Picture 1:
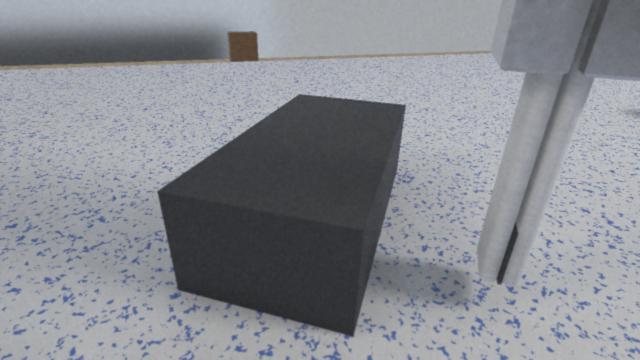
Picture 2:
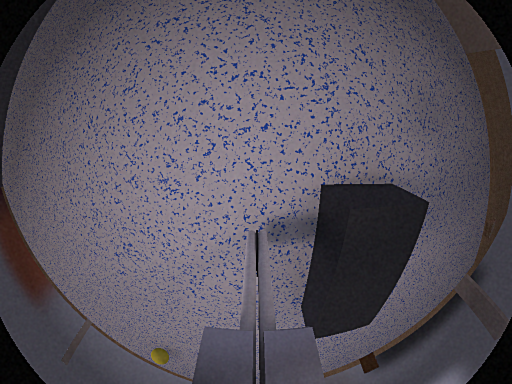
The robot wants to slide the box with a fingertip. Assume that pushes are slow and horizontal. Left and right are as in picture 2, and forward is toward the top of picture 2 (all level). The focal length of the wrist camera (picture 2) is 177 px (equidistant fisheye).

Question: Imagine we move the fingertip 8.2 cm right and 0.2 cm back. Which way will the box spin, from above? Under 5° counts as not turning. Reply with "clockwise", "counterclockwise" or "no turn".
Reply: clockwise

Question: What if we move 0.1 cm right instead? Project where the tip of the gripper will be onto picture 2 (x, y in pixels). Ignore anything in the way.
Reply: [258, 243]

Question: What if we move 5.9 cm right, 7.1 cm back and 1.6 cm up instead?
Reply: [321, 311]

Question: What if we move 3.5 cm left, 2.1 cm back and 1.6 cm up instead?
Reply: [207, 278]
